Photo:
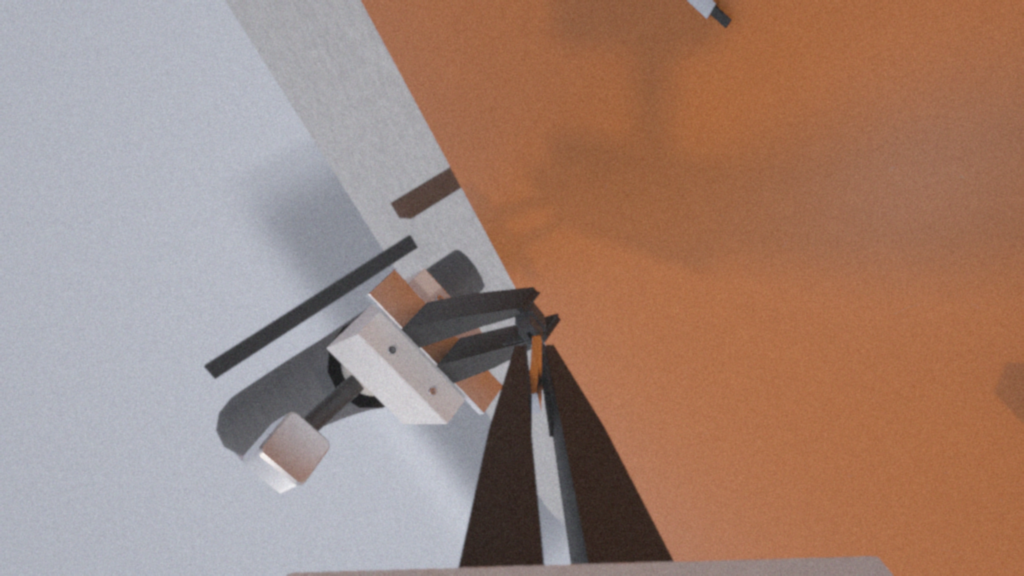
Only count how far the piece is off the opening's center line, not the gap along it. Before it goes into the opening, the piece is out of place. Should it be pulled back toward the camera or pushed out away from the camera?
Pushed out
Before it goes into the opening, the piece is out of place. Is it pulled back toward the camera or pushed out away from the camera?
Pulled back
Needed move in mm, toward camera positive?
-3.6 mm
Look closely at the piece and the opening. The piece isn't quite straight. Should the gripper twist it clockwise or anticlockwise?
anticlockwise
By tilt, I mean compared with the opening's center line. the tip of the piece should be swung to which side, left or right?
left
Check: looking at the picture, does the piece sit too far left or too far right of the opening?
Too far right
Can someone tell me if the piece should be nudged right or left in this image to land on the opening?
It should be nudged left.
